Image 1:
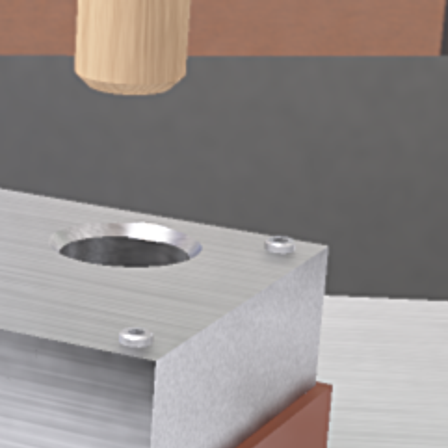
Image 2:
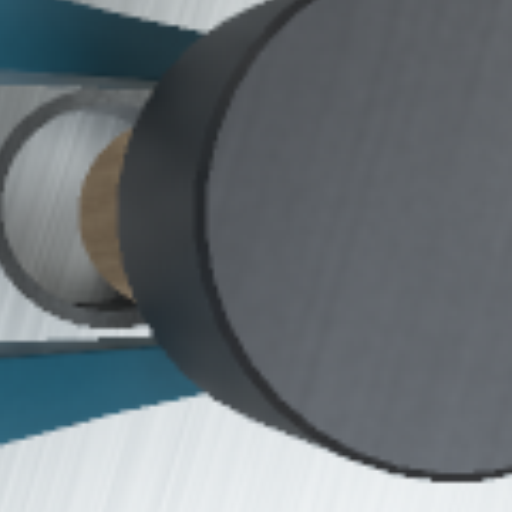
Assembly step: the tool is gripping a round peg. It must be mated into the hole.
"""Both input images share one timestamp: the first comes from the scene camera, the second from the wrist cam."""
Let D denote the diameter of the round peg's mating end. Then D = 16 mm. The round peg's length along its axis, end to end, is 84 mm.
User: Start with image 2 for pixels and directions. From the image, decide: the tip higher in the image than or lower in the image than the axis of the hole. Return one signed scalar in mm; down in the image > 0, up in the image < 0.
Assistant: 0.6
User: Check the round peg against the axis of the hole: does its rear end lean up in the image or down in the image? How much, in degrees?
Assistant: 0°
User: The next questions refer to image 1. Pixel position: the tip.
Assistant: (129, 85)
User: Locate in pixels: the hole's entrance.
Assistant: (124, 244)
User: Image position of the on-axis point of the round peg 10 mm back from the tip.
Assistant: (133, 16)
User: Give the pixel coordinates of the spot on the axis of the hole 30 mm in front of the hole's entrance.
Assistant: (136, 46)
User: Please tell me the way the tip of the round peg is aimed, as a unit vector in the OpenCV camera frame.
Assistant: [-0.01, 0.93, 0.38]
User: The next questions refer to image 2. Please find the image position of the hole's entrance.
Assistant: (114, 207)
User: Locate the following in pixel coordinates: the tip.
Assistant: (174, 213)
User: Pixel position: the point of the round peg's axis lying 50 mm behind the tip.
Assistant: (313, 213)
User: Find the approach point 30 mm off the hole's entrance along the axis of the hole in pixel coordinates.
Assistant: (170, 206)
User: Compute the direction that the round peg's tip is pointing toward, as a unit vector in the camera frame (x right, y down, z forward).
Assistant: [-0.44, 0.00, 0.90]
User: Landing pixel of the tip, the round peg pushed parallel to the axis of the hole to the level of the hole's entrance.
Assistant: (128, 213)
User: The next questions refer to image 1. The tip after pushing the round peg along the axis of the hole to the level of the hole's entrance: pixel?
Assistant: (119, 246)
